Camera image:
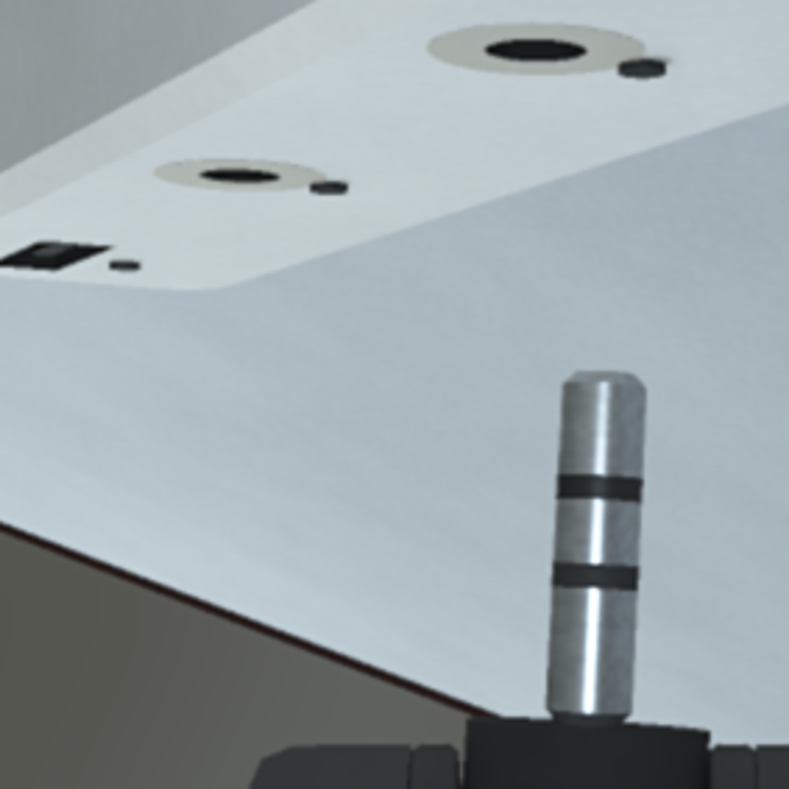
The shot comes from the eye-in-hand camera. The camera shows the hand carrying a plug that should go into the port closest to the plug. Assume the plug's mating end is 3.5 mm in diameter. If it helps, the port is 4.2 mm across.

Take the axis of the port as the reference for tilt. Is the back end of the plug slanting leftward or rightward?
It slants leftward.
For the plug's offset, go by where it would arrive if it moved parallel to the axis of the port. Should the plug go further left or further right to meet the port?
left
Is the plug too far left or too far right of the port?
right
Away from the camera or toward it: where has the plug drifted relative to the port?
Away from it
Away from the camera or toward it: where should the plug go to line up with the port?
Toward it
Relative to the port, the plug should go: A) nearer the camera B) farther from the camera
A
